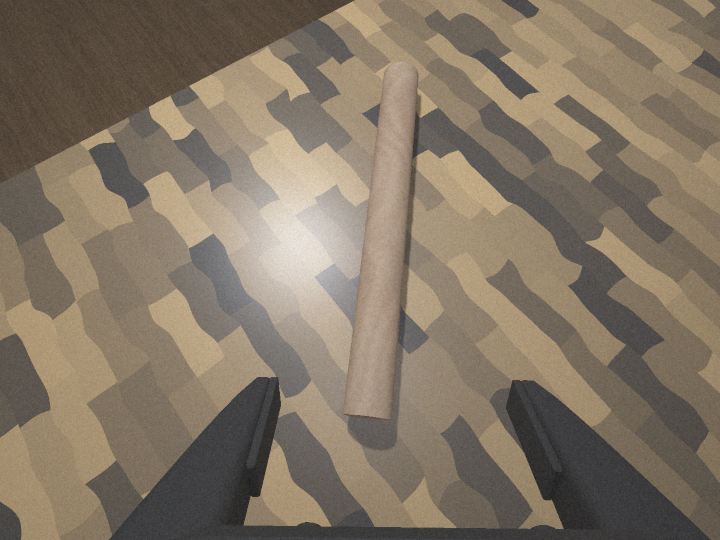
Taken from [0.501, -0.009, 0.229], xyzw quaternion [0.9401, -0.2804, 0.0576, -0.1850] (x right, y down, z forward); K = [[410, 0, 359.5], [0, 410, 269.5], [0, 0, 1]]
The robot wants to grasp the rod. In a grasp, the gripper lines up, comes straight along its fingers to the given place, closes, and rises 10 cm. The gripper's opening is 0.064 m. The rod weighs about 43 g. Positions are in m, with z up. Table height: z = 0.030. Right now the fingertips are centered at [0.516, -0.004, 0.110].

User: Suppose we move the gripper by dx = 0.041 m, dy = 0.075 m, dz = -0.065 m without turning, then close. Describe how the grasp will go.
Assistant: It's held firmly, and lifts cleanly.
